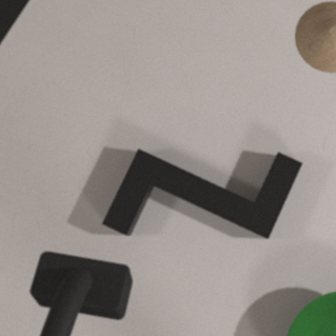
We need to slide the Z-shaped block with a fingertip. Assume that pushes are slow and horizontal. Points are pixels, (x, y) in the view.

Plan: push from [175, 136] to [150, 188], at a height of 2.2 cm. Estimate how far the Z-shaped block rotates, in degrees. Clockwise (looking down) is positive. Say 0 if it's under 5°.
-21
